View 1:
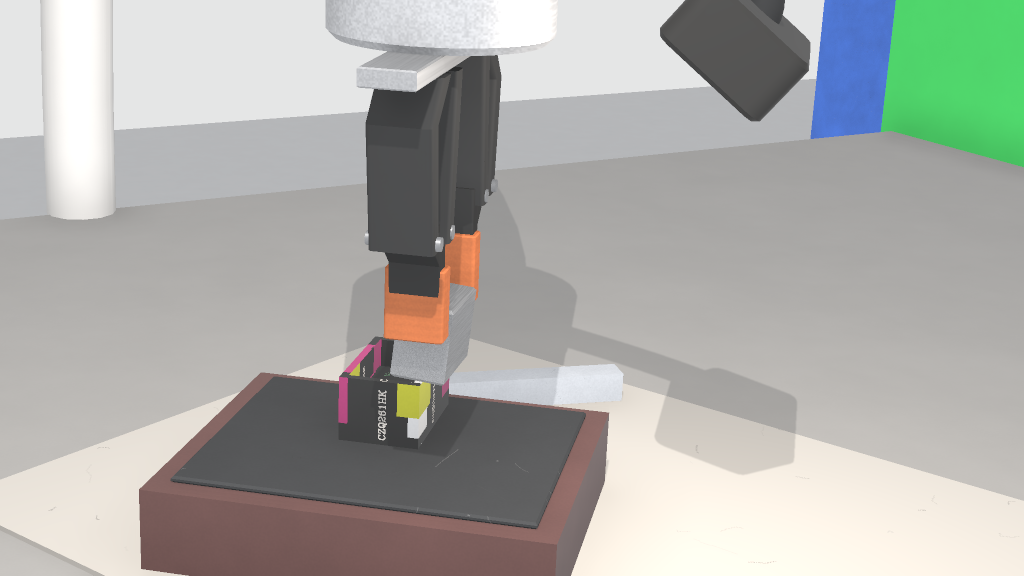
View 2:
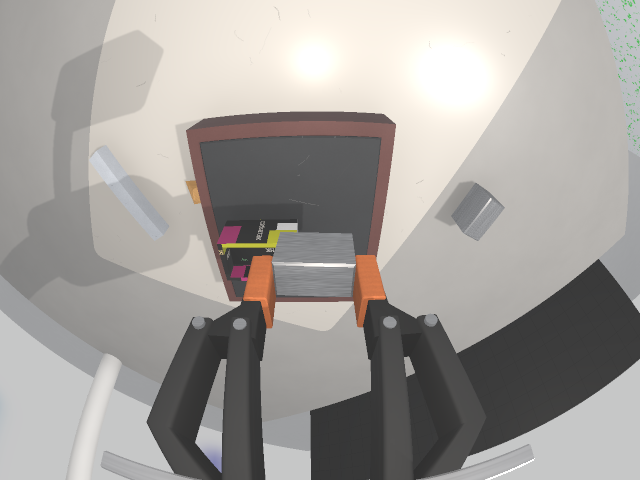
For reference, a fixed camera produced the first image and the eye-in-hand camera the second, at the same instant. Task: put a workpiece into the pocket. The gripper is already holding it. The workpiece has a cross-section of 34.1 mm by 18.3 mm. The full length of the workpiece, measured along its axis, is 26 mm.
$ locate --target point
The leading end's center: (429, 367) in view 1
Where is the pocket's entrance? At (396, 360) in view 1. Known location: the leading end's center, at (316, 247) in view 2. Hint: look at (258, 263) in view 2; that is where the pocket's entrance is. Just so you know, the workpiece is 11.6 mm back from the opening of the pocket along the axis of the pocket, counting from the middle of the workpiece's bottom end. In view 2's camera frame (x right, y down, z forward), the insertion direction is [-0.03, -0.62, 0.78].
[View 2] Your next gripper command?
Swing the workpiece's rear end 3.8 degrees to the right and 4.4 degrees away from the viewer, pivoting on its leading end. Move the workpiece 29.5 mm to the left and 25.7 mm away from the viewer. Then push it straight in.
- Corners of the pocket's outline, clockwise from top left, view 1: (380, 339), (441, 346), (413, 382), (349, 375)
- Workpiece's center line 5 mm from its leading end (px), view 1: (431, 353)
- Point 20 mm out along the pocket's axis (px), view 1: (397, 307)
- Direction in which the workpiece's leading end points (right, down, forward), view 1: [-0.14, 0.95, 0.26]
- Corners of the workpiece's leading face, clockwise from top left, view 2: (282, 232), (349, 234), (347, 261), (284, 260)
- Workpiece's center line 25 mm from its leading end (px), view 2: (313, 280)
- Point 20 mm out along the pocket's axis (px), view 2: (253, 288)
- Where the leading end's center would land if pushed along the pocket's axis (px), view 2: (315, 233)
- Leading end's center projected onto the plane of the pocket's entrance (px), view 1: (428, 399)
